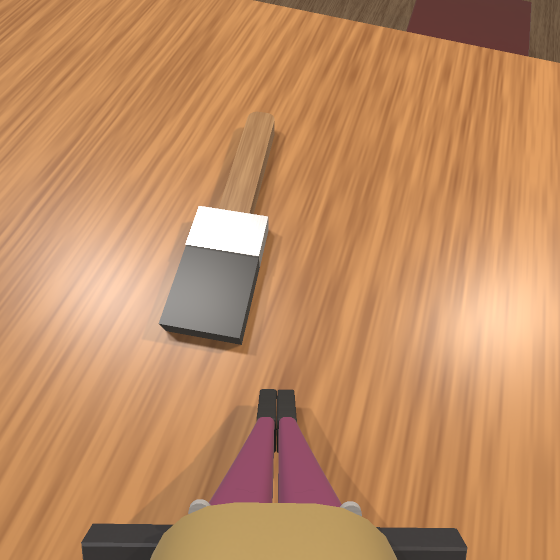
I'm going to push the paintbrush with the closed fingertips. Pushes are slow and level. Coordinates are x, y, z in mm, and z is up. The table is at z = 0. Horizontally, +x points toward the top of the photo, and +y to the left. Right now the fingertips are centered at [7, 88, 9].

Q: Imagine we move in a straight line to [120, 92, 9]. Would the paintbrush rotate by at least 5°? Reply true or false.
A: false
